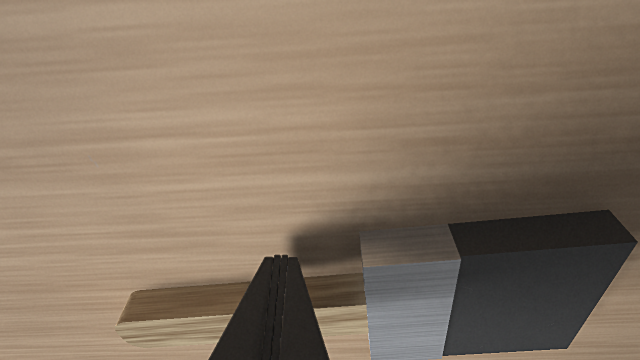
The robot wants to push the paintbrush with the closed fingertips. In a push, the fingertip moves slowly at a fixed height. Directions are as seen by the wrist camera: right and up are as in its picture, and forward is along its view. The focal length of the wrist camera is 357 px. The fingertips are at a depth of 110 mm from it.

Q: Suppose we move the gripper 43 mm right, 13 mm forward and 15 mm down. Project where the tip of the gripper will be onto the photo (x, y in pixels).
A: (411, 306)

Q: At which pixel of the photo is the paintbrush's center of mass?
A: (395, 301)

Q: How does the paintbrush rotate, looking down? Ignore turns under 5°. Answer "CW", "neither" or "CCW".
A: neither
